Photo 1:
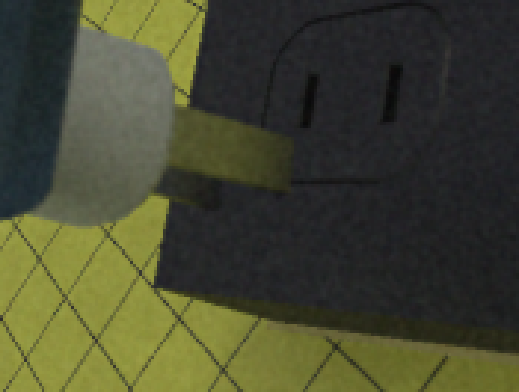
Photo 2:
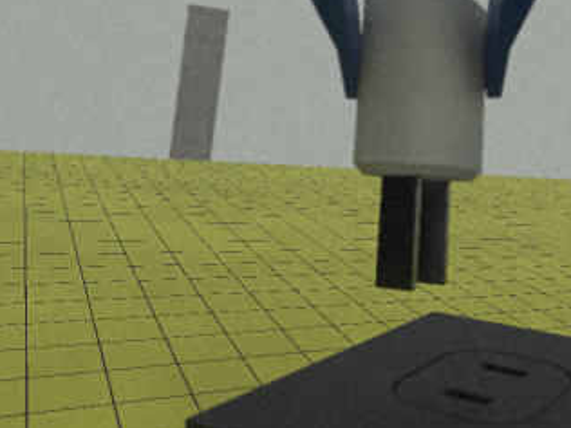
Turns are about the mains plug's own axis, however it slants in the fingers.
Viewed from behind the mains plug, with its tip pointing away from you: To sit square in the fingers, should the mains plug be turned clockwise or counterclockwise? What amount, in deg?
counterclockwise, 24°
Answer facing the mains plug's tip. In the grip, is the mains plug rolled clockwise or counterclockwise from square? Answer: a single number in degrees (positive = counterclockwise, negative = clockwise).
24
